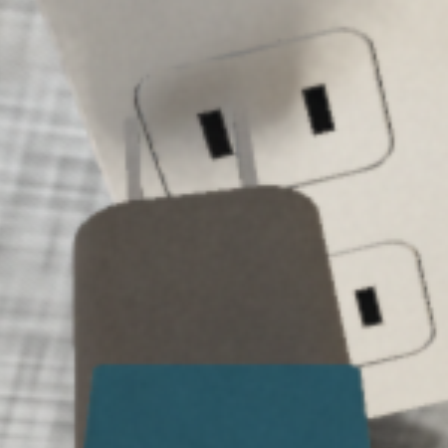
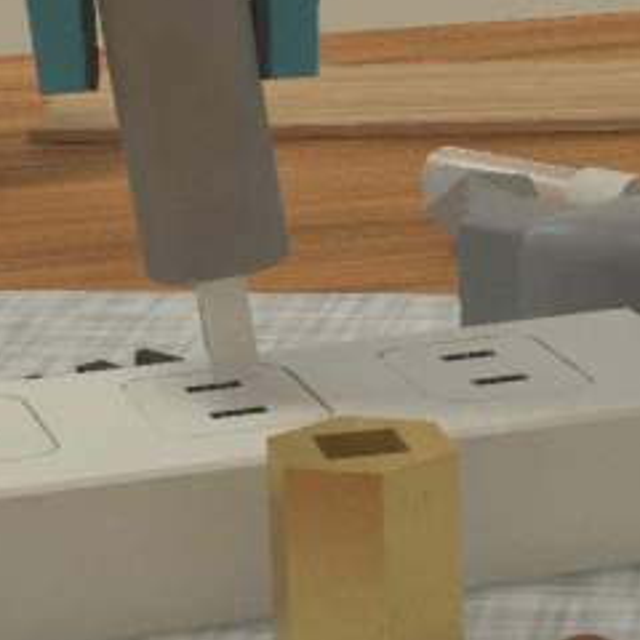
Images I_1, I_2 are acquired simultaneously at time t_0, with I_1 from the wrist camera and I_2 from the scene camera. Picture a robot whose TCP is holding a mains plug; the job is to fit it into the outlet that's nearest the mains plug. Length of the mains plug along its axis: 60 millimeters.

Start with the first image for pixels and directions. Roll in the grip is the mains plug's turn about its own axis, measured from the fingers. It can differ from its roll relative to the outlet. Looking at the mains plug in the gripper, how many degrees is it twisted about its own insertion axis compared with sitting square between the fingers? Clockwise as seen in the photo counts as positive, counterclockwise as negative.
-2°

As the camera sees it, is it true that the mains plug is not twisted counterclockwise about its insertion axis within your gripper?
No

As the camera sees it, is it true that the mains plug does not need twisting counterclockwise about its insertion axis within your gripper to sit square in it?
Yes

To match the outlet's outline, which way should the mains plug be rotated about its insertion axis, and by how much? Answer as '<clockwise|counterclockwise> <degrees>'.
counterclockwise 10

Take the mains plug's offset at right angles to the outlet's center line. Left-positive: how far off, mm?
9.7 mm

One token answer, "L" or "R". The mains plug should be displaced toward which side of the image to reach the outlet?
R

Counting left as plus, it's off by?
9.7 mm

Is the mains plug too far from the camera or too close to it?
Too close to the camera, by 2.5 mm.

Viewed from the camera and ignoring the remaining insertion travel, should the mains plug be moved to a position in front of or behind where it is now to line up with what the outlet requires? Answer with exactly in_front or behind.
behind

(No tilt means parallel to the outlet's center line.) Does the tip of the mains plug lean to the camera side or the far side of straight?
It leans to the camera side, by 7°.

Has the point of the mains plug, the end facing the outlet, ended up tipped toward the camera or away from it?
Toward the camera
